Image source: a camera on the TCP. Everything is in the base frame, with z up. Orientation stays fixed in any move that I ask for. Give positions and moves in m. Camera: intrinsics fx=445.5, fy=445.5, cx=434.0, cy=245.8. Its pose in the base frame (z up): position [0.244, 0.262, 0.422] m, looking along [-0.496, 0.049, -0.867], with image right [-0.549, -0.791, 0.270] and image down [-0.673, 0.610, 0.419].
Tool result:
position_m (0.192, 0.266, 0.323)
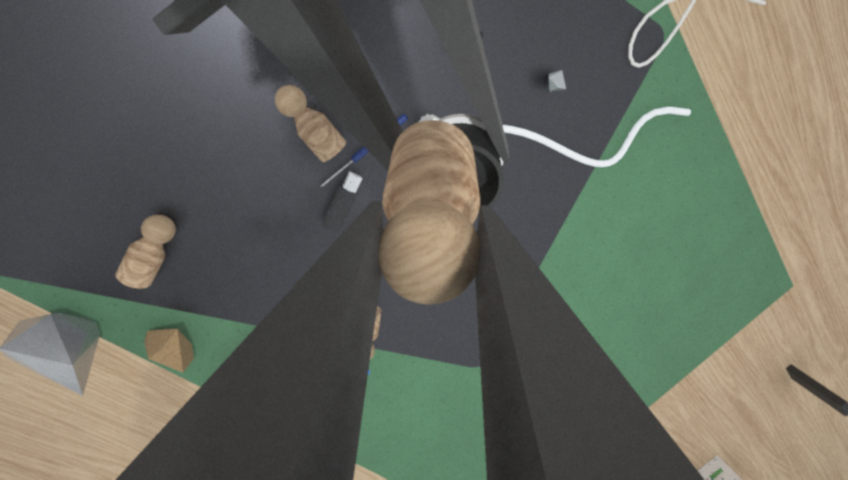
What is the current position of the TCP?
(0.192, 0.266, 0.323)
